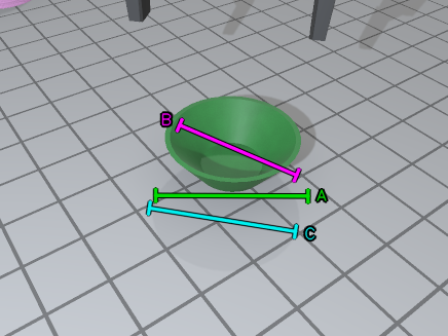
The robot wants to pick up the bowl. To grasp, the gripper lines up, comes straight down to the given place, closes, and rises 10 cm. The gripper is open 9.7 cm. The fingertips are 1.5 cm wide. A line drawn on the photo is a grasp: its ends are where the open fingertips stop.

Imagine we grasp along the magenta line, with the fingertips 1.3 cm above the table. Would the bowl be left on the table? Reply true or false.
false
